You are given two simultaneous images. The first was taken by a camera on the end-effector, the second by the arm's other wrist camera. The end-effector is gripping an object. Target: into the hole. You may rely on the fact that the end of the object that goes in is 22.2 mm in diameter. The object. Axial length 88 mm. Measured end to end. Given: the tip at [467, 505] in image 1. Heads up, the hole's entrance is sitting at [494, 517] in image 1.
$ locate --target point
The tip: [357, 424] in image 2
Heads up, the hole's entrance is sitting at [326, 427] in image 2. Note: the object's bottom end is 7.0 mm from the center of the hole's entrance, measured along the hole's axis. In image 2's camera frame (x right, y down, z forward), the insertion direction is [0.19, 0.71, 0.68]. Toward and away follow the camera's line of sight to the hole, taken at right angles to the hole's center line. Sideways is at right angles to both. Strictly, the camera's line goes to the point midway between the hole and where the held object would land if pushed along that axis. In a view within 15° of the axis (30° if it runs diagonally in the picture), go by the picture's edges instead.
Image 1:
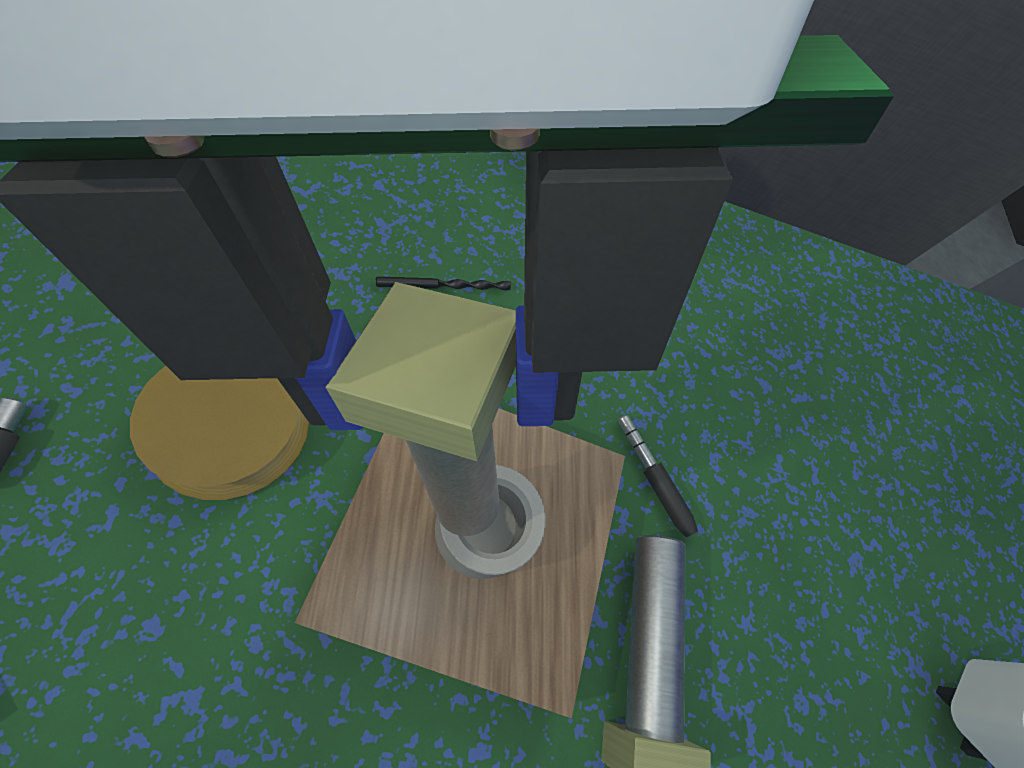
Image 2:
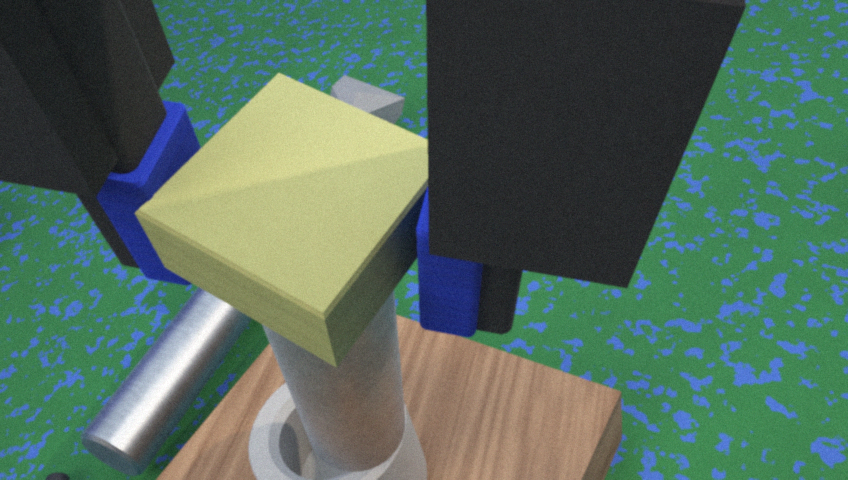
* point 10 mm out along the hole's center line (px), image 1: [499, 512]
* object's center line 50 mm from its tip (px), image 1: [451, 437]
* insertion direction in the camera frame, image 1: [-0.21, 0.42, 0.88]
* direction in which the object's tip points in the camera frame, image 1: [0.01, 0.57, 0.82]
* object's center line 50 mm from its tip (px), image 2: [332, 320]
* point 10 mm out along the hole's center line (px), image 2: [314, 404]
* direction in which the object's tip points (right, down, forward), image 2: [0.01, 0.57, 0.82]
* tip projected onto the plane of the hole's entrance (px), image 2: [364, 441]
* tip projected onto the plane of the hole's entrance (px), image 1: [465, 509]
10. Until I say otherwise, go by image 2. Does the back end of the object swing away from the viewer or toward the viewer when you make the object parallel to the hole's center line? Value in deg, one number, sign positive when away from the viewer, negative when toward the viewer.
+15
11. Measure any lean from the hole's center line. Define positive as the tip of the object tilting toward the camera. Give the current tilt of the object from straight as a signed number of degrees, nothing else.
-15
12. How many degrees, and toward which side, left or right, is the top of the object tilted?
4 degrees, right
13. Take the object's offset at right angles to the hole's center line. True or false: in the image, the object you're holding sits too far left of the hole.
False
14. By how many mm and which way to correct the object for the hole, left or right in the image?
6.6 mm left
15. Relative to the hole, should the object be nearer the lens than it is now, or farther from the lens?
Farther
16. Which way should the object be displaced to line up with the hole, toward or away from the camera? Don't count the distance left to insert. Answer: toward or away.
away
